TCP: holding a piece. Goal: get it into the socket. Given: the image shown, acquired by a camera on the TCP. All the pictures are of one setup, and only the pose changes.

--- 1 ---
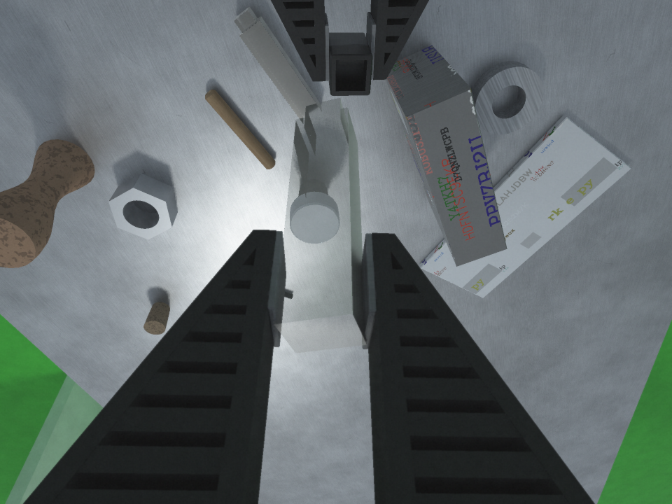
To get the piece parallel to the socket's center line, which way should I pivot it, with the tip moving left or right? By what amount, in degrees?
5° left
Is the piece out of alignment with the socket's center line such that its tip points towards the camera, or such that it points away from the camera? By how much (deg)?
7° towards
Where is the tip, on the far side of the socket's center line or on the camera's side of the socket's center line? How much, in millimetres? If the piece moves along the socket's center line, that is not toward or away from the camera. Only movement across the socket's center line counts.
1.7 mm to the camera's side
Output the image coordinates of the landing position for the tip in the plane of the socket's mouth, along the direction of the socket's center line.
(323, 76)
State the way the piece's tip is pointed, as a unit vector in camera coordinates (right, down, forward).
[0.00, -0.78, 0.63]

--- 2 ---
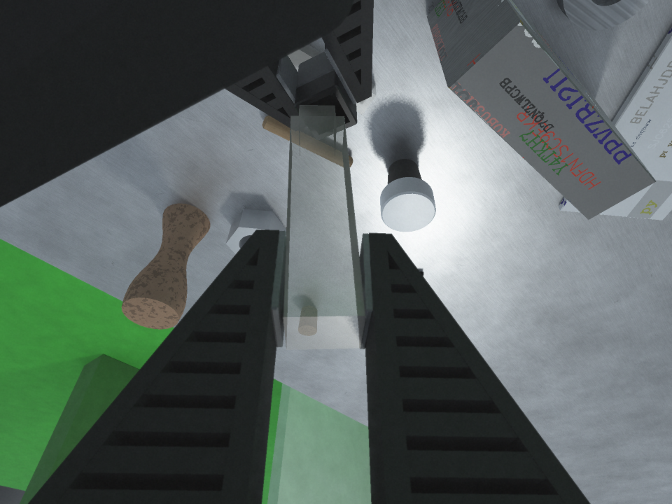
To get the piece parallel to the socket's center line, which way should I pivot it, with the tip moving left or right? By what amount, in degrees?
3° right
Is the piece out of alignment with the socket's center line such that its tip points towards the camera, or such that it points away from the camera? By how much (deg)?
2° away
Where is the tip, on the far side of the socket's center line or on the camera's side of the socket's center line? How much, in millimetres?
1.5 mm to the far side
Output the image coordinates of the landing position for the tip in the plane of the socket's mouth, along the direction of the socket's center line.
(316, 118)
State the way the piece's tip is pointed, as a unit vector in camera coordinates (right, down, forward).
[-0.05, -0.76, 0.65]

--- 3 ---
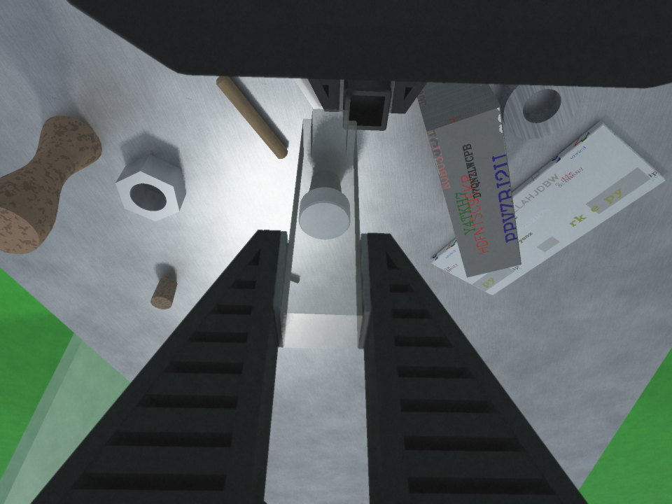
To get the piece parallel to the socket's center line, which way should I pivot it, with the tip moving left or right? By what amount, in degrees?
0°
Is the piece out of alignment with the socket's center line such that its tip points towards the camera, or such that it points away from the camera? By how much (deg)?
2° away
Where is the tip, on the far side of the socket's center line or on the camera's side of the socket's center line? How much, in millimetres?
1.6 mm to the camera's side
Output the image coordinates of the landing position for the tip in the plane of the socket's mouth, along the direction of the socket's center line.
(330, 107)
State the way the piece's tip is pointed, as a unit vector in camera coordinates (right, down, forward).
[0.01, -0.74, 0.67]

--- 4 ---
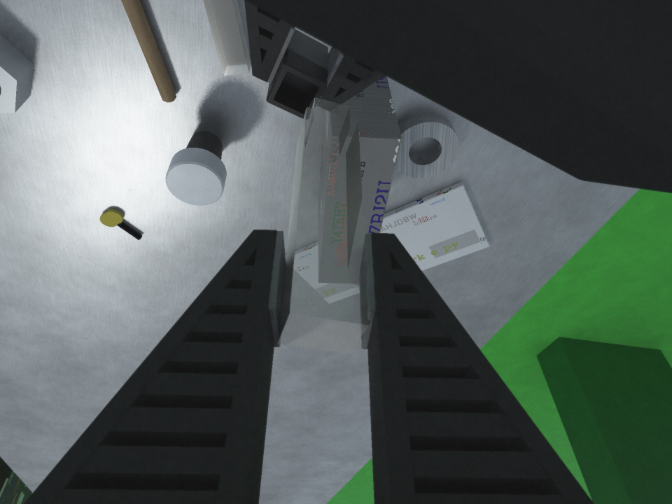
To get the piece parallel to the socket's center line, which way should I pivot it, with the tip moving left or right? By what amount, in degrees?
0°
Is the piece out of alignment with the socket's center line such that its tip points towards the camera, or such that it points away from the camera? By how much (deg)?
0°
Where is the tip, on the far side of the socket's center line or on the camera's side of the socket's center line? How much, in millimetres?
1.4 mm to the far side
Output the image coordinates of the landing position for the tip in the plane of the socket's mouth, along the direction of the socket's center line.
(328, 101)
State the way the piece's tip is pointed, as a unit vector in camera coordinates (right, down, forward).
[0.00, -0.78, 0.63]

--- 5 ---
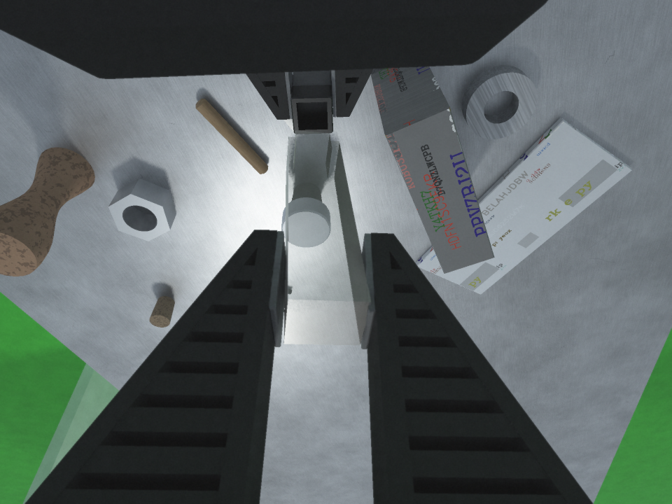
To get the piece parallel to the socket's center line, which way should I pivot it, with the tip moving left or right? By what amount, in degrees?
3° right
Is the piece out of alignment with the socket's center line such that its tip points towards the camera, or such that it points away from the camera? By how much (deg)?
7° away
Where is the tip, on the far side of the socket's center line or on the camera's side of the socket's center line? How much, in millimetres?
2.8 mm to the camera's side
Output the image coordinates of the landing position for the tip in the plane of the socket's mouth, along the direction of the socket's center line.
(311, 108)
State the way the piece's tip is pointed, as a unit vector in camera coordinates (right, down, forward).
[-0.08, -0.64, 0.76]

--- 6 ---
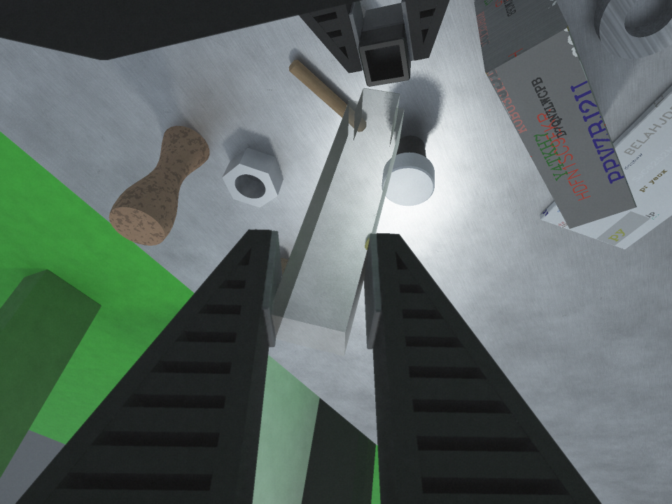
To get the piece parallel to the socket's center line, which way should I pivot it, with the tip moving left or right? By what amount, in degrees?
7° left
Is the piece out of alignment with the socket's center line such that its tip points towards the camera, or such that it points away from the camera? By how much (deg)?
3° towards
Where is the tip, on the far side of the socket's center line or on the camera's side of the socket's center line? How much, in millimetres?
0.1 mm to the camera's side
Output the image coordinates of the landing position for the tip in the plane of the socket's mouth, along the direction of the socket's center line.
(385, 63)
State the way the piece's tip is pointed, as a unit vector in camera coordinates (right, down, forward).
[0.25, -0.81, 0.53]

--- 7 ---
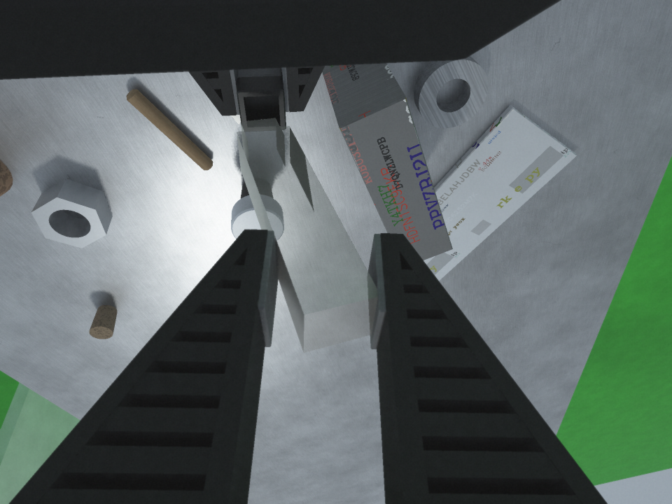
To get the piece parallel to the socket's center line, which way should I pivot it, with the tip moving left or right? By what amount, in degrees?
11° right
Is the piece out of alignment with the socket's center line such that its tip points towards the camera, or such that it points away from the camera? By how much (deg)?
4° away
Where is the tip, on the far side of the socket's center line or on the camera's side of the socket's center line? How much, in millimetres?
0.7 mm to the far side
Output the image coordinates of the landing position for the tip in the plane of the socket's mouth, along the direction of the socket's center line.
(257, 113)
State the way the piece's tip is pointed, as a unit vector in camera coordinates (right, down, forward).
[-0.33, -0.68, 0.65]

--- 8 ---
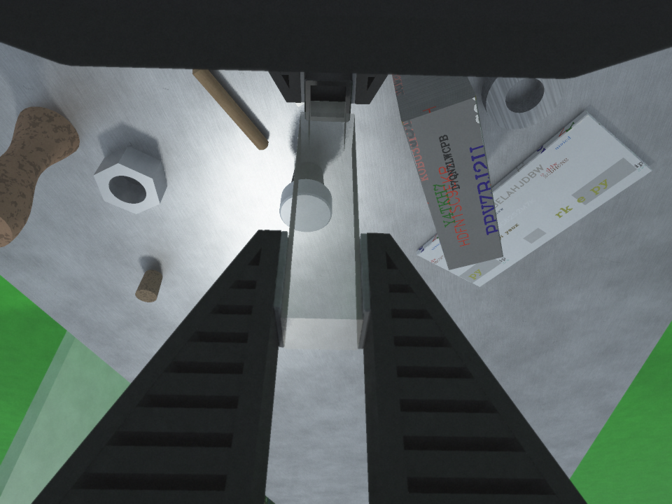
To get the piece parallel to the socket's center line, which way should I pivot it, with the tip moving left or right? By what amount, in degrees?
0°
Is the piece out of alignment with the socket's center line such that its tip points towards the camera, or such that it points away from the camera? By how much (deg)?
0°
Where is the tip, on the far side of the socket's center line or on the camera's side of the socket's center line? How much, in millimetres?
0.0 mm
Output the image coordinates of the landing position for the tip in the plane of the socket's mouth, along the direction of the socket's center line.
(327, 102)
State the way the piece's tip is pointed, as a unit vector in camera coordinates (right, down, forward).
[0.00, -0.78, 0.63]
